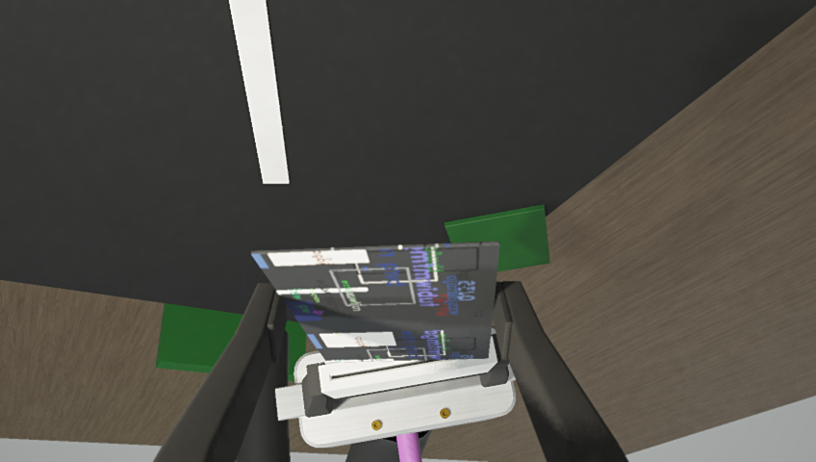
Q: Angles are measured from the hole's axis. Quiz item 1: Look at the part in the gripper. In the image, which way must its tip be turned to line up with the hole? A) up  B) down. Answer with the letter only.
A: A

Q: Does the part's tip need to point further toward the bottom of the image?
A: No

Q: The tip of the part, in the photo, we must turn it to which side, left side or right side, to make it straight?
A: left

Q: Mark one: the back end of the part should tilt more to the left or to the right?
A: right

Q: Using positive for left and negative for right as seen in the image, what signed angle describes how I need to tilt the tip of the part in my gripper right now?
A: 3°

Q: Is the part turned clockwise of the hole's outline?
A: Yes.
